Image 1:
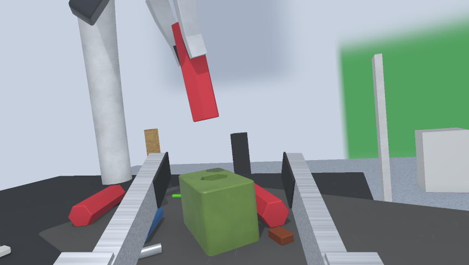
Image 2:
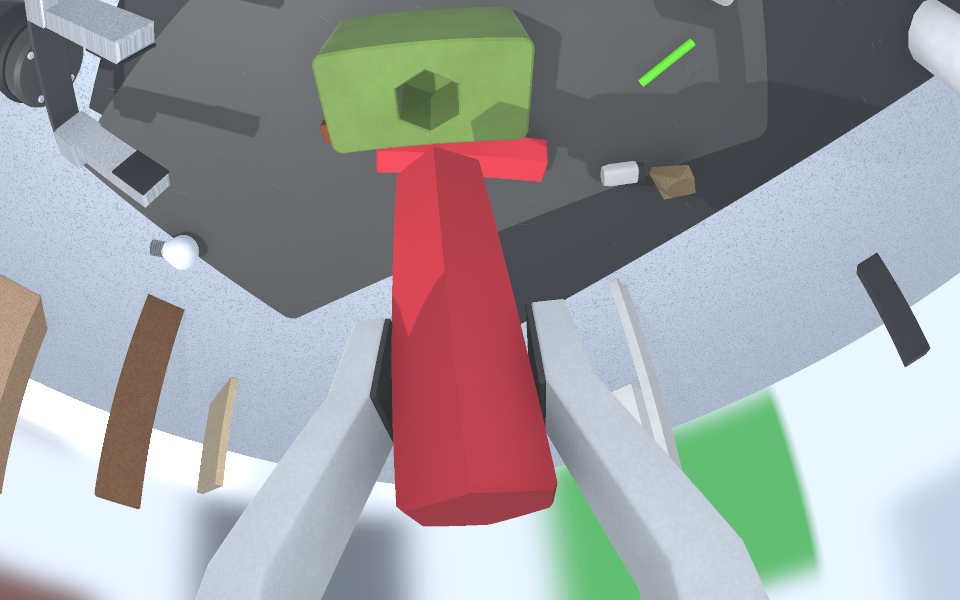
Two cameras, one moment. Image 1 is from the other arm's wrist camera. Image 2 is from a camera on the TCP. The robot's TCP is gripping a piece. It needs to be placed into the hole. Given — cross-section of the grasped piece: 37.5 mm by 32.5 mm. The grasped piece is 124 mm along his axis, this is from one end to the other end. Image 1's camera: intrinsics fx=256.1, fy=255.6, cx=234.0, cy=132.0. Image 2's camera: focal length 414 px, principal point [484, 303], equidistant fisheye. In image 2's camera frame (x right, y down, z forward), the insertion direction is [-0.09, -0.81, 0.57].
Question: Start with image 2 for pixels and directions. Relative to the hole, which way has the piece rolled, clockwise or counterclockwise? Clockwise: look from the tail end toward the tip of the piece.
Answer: counterclockwise
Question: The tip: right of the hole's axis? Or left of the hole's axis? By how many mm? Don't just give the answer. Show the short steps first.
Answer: Tip at [441, 185], hole at [427, 102]
Gap along the axis ≈ 75.0 mm
Pushed straight in, it lands at [439, 101]
Its miss has a component of 11.5 px right
Scale that way ≈ 1.85 px/mm
Offset = 11.5 / 1.85 = 6.2 mm
So: right, 6.2 mm
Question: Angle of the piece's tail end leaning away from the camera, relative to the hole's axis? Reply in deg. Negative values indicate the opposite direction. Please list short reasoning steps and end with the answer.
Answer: Tip at [441, 185]
50 mm back along its center line: [450, 270]
If it were straight, that would be at [445, 282]
The difference has a component of 10.5 px towards the camera
At about 1.98 px/mm, that's 10.5 / 1.98 = 5.3 mm
Its tail end leans asin(5.3 / 50) = 6° that way, so its tip points away from the camera
So: -6
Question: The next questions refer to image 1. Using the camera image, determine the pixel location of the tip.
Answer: [206, 119]
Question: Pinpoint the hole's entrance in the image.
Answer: [214, 176]
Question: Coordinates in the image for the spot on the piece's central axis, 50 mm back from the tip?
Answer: [198, 81]
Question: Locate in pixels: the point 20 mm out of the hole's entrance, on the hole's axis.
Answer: [212, 161]
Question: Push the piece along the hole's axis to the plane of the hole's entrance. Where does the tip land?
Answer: [212, 175]
